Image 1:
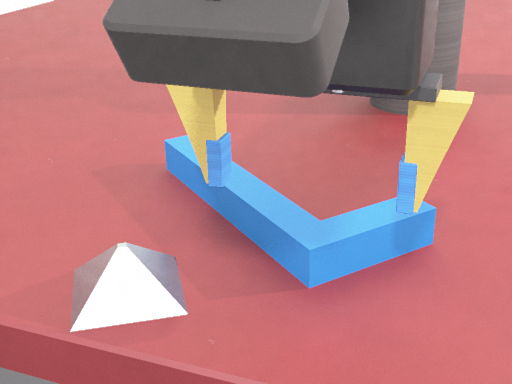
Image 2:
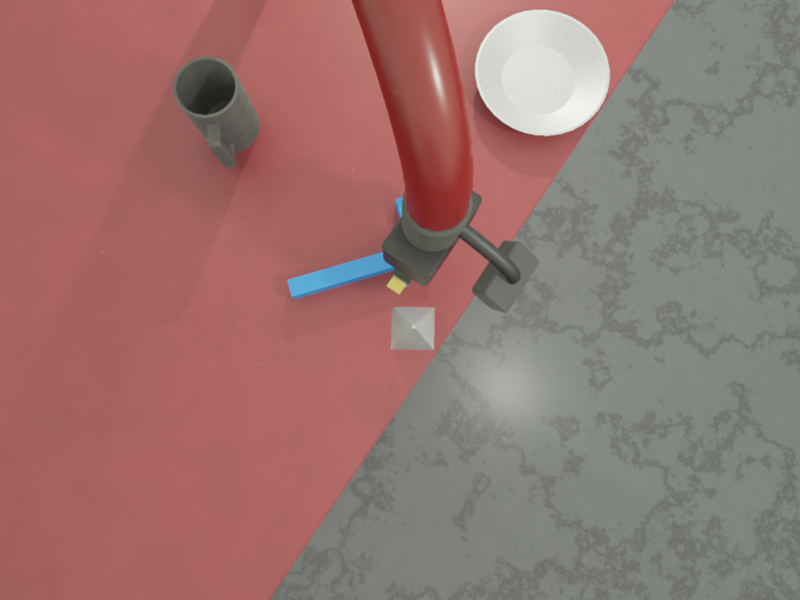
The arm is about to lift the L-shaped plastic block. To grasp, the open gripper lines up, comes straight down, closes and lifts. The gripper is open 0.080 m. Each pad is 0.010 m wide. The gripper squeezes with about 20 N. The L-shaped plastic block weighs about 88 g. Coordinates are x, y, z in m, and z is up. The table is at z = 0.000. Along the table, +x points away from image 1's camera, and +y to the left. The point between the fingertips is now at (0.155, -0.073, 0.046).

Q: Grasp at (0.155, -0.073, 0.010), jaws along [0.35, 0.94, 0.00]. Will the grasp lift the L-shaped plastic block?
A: No
